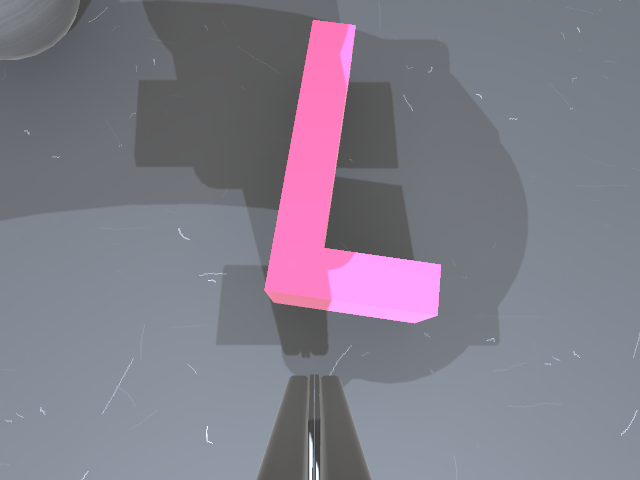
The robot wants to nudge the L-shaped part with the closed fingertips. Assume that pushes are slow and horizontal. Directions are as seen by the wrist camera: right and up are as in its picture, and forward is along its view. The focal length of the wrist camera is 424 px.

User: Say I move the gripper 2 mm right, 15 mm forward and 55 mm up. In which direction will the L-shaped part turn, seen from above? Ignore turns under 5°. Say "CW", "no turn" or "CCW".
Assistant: no turn

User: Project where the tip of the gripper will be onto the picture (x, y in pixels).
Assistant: (321, 221)

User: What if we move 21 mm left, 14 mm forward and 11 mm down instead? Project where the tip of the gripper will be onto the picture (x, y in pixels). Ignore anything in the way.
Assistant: (251, 417)
